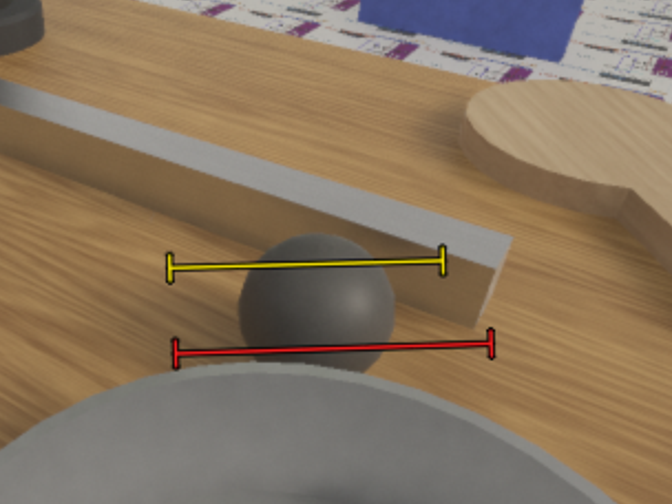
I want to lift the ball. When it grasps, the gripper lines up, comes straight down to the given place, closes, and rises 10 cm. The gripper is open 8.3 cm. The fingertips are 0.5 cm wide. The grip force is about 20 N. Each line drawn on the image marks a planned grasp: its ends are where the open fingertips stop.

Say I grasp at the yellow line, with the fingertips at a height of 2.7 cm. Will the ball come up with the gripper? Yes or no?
No
